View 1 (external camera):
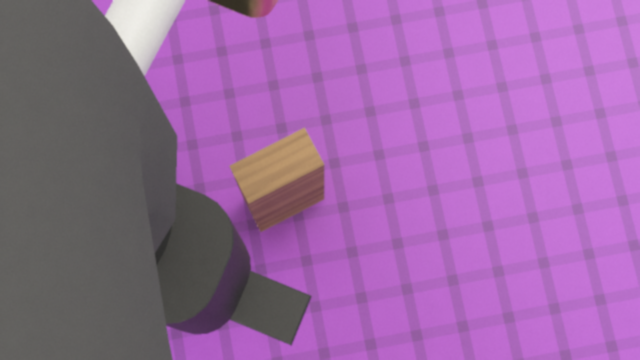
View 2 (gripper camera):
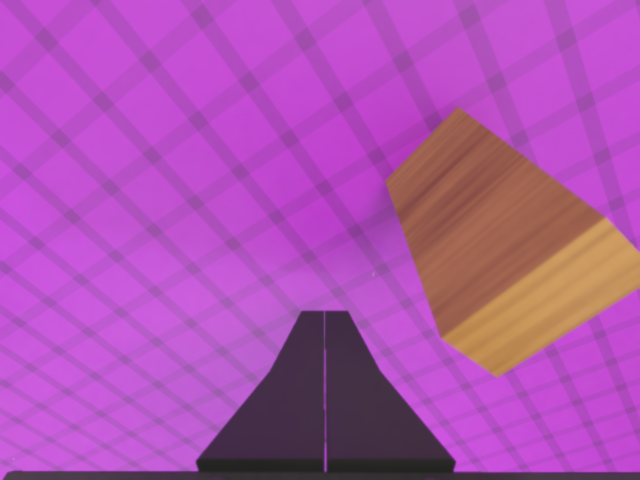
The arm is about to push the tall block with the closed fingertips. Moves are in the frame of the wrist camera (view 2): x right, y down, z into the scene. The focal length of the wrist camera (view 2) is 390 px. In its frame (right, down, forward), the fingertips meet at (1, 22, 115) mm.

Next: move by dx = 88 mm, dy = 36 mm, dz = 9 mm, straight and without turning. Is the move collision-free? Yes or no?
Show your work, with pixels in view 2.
Path of the gripper's tip: (324, 315) to (602, 422)
Height above the table: 16 mm to 26 mm
Nothing is in the way.
Answer: Yes
